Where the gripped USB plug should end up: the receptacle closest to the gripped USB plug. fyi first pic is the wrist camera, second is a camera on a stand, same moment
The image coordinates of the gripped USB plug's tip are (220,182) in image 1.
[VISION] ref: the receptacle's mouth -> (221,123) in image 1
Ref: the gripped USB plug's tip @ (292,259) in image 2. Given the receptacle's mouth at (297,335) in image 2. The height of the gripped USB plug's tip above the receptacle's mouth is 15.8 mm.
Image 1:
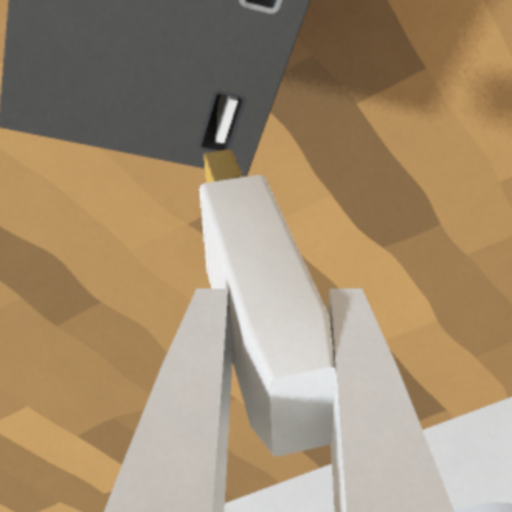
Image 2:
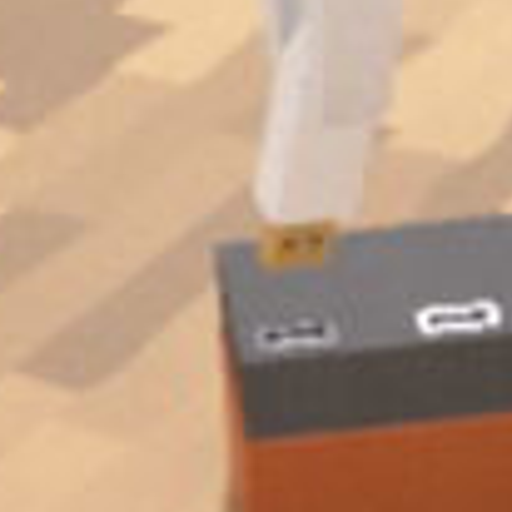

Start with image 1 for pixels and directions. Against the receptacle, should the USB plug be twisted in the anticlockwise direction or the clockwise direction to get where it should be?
clockwise

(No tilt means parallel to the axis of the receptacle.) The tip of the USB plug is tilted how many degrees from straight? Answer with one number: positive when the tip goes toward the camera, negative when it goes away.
-10°

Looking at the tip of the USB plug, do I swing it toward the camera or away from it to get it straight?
Toward

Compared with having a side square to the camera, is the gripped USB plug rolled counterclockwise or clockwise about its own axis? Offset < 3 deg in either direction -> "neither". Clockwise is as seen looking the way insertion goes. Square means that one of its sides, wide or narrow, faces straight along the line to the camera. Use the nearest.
Clockwise

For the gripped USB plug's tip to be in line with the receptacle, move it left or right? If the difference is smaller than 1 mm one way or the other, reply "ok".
ok

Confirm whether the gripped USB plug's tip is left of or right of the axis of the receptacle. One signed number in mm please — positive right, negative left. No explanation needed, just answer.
0

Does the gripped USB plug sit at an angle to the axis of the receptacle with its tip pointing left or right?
Left

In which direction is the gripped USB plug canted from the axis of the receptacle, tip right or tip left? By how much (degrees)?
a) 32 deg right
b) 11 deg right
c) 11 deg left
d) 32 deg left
c
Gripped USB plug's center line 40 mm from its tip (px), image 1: (282,357)
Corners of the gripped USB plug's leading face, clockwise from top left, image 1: (203,152), (231,148), (235,211), (208,215)
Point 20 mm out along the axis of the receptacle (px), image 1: (219,200)
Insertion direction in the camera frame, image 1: [-0.04, -0.65, 0.76]
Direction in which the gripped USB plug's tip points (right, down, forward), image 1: [-0.25, -0.50, 0.83]
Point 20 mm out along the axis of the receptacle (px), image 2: (290,239)
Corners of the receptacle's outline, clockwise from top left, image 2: (262,332), (328,325), (331,338), (265,345)
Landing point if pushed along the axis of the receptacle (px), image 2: (297,335)
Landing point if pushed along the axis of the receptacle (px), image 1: (221,123)

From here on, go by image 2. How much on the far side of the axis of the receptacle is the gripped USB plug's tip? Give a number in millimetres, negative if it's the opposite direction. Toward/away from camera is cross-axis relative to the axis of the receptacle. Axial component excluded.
0
